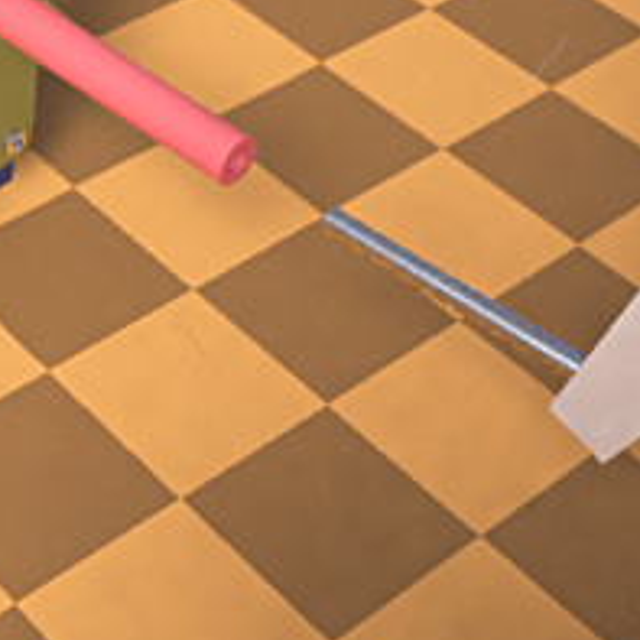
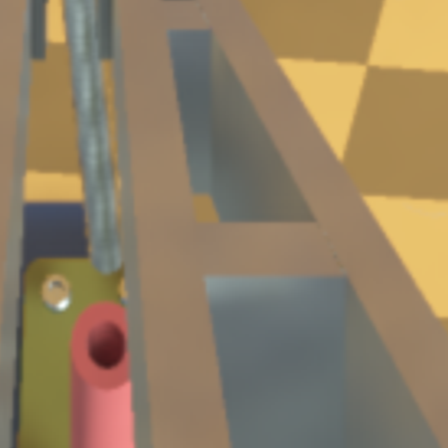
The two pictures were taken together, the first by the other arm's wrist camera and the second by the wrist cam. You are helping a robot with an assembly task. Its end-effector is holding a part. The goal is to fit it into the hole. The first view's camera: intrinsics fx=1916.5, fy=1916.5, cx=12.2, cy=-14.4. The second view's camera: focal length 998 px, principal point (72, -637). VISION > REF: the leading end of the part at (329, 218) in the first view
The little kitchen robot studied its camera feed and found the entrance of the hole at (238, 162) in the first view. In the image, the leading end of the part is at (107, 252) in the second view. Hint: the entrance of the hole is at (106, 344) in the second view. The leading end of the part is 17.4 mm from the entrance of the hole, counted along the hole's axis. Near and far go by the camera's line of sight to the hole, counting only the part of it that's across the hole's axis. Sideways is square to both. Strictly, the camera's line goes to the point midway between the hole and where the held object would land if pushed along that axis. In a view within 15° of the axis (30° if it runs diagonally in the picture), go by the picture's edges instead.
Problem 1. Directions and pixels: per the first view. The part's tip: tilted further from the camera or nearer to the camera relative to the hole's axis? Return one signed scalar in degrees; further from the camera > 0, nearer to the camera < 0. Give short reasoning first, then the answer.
Tip at (329, 218)
30 mm back along its center line: (508, 326)
If it were straight, that would be at (500, 330)
The difference has a component of 6.0 px further from the camera
At about 2.24 px/mm, that's 6.0 / 2.24 = 2.7 mm
Its tail end leans asin(2.7 / 30) = 5° that way, so its tip points nearer to the camera
Final answer: -5

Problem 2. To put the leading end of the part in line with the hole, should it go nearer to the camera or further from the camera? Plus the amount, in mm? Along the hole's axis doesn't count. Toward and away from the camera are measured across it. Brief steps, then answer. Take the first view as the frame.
The first view: tip at (329, 218), hole at (238, 162)
The second view: tip at (107, 252), hole at (106, 344)
Let g be the gap along the axis, d the offset away from the first view's camera, and s the offset downward in the first view
s ≈ -0.4 mm
In the first view it looks 15.5 mm out along the axis: 0.9 g + 0.44 d = 15.5
In the second view it looks -0.1 mm across the axis (right is positive): -0.74 d + 0.68 s = -0.1
Solving: g = 17.3 mm, d = -0.2 mm
Final answer: 0.2 mm further

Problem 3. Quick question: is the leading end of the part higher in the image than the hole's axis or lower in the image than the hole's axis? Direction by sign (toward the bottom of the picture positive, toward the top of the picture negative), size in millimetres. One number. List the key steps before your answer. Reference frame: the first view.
Tip at (329, 218), hole at (238, 162)
Gap along the axis ≈ 17.4 mm
Pushed straight in, it lands at (239, 159)
Its miss has a component of 2.9 px toward the top of the picture
Scale that way ≈ 6.59 px/mm
Offset = 2.9 / 6.59 = 0.4 mm
Final answer: -0.4
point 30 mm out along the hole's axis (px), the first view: (397, 266)
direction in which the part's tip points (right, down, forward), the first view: [-0.75, -0.44, 0.49]
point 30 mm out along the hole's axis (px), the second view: (109, 171)
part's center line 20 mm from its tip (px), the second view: (93, 121)
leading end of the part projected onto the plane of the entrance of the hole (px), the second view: (105, 349)
